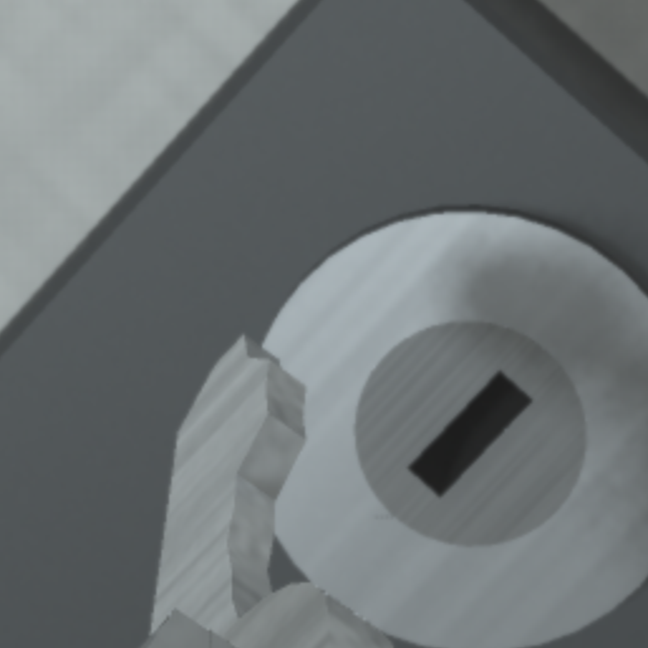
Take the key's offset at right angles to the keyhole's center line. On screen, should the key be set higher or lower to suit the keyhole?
lower

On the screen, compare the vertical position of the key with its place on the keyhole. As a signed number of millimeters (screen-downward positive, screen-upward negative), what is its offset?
-10 mm

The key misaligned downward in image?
No

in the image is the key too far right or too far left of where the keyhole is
too far left

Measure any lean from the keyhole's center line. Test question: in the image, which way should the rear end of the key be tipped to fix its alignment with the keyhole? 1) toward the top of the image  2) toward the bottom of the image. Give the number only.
1

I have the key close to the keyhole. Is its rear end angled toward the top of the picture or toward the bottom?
Bottom

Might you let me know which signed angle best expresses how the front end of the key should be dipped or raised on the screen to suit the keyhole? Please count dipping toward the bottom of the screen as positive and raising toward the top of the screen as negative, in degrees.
+17°

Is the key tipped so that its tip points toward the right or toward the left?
Its tip points toward the left.

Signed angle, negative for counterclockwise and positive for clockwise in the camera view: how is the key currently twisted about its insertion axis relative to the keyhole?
-2°
